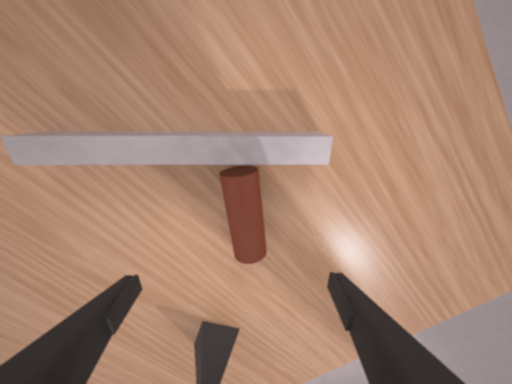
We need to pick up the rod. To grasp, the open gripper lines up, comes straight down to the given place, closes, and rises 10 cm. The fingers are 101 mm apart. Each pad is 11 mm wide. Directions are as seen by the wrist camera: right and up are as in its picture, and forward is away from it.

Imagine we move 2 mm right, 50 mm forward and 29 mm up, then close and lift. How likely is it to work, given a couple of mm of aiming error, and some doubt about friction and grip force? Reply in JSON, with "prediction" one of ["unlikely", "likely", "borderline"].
{"prediction": "borderline"}

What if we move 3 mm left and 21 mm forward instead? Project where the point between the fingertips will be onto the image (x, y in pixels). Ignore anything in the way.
(234, 265)

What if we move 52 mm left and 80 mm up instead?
(138, 132)

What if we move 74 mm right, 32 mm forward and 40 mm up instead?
(344, 202)
